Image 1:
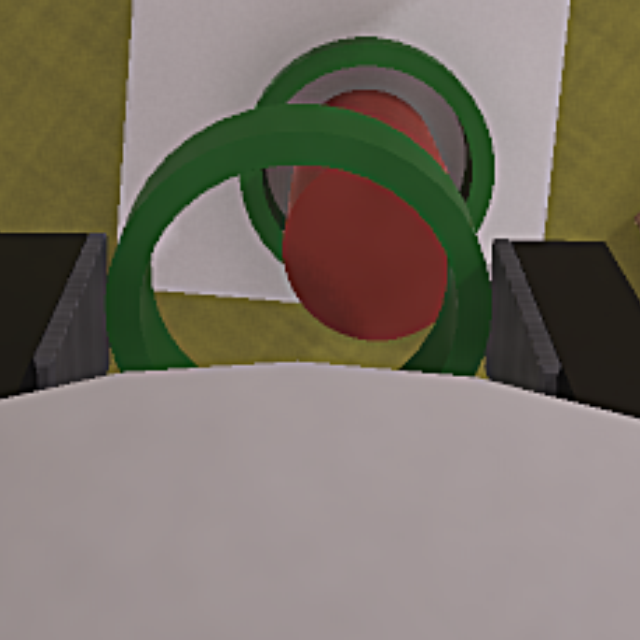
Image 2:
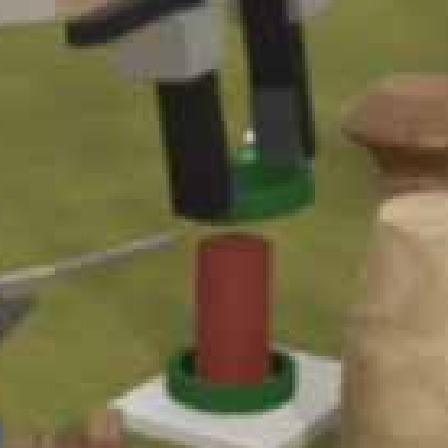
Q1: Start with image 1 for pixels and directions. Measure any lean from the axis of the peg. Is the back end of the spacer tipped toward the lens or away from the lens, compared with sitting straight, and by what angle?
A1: Away from the lens, 8.7°
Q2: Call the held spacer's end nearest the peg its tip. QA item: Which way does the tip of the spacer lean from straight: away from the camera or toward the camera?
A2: The tip leans 8.7° toward the camera.
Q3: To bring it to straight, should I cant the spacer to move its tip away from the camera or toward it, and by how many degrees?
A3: Tip away from the camera, 8.7°
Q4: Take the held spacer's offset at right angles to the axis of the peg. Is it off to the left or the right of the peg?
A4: left
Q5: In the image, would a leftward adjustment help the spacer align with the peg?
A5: No
